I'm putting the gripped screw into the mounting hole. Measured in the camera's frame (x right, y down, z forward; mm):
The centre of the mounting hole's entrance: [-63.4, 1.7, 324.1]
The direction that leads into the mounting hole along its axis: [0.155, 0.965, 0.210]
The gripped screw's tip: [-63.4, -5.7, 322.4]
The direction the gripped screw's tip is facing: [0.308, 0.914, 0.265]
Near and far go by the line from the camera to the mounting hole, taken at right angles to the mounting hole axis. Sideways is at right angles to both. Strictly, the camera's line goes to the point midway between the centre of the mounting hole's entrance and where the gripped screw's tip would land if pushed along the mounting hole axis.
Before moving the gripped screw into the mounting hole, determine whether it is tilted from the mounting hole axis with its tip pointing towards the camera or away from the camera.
away

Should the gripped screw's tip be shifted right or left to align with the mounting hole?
left

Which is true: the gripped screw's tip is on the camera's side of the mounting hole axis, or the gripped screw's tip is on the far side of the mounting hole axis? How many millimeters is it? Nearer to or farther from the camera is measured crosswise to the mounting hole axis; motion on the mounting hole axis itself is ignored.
camera's side, 0.4 mm

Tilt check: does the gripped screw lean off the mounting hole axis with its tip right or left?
right
